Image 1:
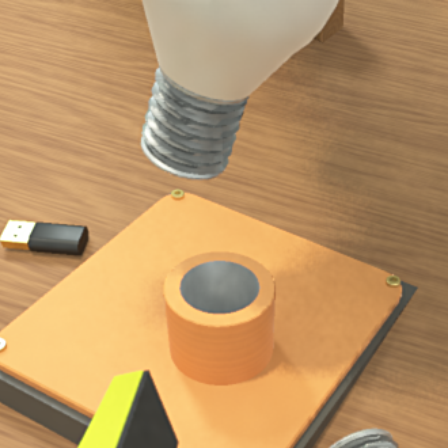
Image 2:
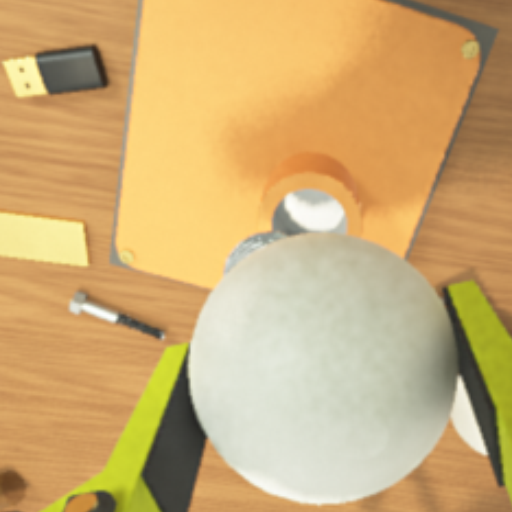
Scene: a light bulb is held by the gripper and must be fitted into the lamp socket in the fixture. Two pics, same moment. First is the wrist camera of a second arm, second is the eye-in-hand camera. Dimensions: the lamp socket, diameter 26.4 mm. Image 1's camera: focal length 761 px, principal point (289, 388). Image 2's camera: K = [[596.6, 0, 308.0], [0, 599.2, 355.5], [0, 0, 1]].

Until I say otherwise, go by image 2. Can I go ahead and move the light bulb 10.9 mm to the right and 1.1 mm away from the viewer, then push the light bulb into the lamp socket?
No. Swing the light bulb's tail end 15.0 degrees to the left and 7.5 degrees away from the viewer, pivoting on its leading end. Then make that move, and slide it straight in.
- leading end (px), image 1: (183, 155)
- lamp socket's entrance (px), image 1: (219, 286)
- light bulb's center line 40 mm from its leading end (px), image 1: (220, 20)
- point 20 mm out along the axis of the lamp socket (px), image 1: (218, 238)
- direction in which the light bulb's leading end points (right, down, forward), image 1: [-0.33, 0.63, 0.70]
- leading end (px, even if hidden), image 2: (267, 274)
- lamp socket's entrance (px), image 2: (308, 227)
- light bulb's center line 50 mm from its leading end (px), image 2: (313, 351)
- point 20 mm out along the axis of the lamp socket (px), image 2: (307, 249)
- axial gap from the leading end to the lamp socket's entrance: 45.4 mm
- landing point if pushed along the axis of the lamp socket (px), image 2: (278, 219)
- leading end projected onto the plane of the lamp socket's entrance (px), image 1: (191, 275)
